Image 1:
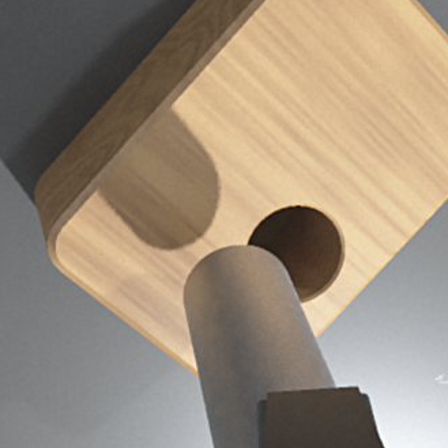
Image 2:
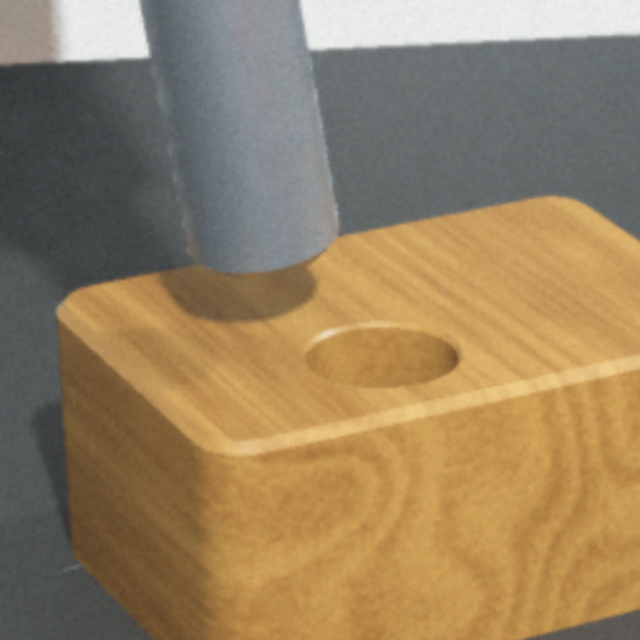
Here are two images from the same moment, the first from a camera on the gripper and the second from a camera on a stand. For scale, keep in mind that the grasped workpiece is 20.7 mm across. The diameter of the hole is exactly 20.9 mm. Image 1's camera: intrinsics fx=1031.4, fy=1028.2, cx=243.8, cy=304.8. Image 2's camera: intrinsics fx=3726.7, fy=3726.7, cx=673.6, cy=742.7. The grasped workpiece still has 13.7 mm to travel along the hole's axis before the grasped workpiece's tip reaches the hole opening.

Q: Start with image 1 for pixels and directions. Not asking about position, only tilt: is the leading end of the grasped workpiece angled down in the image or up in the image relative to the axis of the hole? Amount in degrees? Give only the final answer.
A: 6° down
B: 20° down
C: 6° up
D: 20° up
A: C
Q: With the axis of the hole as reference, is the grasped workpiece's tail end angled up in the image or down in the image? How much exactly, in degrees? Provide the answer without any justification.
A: 6° down
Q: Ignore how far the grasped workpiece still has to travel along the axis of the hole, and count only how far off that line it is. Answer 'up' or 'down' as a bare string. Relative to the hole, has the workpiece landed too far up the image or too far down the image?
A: down
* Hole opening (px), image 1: (294, 255)
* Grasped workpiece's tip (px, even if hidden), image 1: (235, 290)
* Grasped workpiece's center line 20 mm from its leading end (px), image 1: (251, 340)
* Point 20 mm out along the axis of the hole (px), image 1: (325, 287)
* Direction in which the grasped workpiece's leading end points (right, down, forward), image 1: [-0.15, -0.45, 0.88]
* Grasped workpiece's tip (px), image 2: (266, 250)
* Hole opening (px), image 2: (382, 354)
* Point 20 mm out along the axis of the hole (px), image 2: (379, 217)
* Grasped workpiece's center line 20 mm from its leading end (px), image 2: (241, 115)
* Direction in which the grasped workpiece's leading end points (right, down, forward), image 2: [0.10, 0.82, 0.56]
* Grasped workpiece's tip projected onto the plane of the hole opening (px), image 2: (269, 343)
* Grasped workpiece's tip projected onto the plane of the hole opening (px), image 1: (219, 267)
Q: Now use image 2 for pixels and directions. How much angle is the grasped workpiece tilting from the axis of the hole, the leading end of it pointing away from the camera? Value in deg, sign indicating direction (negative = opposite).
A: 3
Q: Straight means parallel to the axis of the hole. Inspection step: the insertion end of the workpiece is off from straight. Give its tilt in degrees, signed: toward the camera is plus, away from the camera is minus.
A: -3°
